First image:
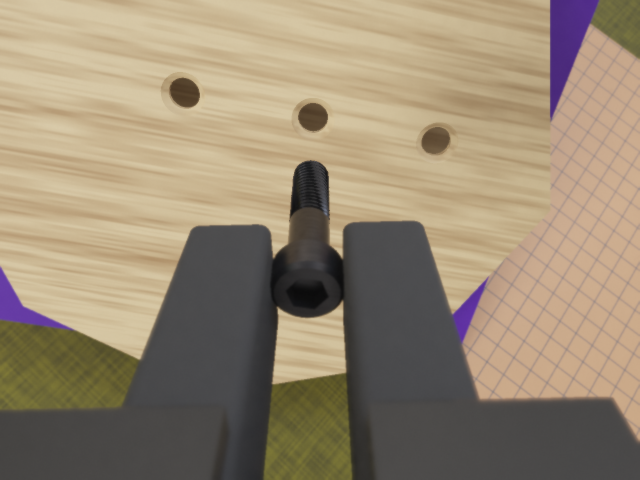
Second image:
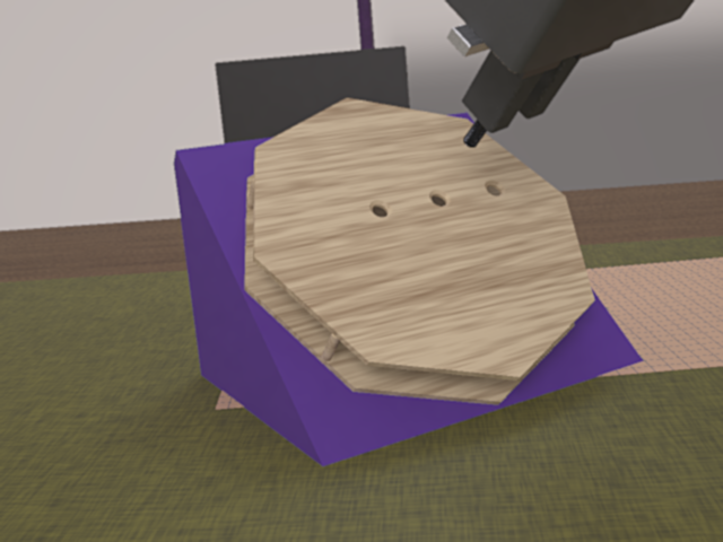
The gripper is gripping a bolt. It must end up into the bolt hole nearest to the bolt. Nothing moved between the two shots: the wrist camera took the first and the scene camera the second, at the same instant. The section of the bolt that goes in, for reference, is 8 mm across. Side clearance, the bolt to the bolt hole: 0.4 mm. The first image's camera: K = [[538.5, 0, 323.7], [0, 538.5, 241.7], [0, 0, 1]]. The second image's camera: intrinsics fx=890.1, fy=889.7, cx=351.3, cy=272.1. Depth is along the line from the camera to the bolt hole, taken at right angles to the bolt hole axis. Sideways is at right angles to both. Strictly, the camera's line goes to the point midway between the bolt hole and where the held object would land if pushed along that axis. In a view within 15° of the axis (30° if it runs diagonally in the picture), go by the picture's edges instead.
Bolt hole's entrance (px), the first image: (313, 119)
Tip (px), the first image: (311, 175)
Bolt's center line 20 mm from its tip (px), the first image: (309, 225)
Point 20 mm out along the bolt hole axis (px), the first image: (312, 140)
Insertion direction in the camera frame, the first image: [-0.01, -0.47, 0.88]
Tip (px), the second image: (469, 142)
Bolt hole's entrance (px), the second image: (440, 198)
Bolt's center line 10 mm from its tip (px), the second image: (478, 129)
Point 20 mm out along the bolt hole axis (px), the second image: (453, 172)
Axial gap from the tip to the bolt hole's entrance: 42.7 mm
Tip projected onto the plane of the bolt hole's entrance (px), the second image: (440, 199)
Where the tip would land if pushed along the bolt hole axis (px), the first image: (313, 121)
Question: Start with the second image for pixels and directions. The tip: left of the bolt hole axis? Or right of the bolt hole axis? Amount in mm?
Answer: Right, 0.6 mm
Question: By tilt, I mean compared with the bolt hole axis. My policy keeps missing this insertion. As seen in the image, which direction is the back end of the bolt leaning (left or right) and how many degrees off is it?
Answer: Right, 6 degrees
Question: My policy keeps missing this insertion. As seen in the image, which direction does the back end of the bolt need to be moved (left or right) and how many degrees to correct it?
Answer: Left, 6 degrees
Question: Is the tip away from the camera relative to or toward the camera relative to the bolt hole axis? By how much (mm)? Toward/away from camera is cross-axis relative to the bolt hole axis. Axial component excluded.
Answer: Toward, 0.3 mm
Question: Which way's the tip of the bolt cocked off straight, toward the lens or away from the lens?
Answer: Away
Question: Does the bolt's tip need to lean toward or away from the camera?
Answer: It needs to lean toward the camera.
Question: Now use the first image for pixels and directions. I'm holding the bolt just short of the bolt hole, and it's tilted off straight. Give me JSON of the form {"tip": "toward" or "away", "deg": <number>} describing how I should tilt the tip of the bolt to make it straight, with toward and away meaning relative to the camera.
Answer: {"tip": "away", "deg": 7}
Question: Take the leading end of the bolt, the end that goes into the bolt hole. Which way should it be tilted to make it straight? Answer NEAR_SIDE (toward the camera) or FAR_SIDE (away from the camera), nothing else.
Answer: FAR_SIDE
